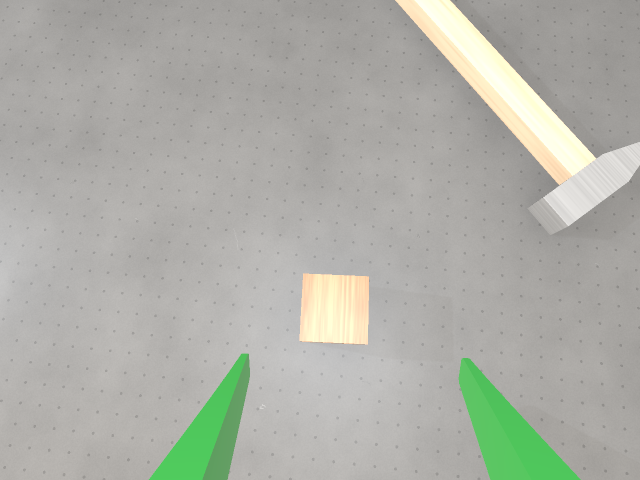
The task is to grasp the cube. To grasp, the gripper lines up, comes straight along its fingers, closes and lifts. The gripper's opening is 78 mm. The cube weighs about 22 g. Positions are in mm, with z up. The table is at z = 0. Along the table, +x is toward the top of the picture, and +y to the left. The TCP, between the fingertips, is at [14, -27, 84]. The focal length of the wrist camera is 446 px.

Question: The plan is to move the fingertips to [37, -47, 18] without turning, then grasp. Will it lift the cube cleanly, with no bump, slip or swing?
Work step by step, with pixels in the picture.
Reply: Open fingertips: [310, 314] and [459, 317]
Their height above the table: 18 mm
Way in: a finger hits the cube at [308, 341].
Answer: No

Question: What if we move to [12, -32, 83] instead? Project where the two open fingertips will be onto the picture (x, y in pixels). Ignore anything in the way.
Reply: [261, 369] and [471, 374]

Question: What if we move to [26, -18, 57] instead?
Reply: [239, 334] and [418, 337]

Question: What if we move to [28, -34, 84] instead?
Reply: [269, 326] and [476, 330]

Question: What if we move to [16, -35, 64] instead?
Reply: [276, 358] and [464, 362]

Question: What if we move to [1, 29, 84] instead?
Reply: [95, 400] and [307, 405]

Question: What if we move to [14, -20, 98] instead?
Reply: [221, 365] and [450, 370]

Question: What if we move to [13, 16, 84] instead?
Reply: [134, 366] and [343, 371]
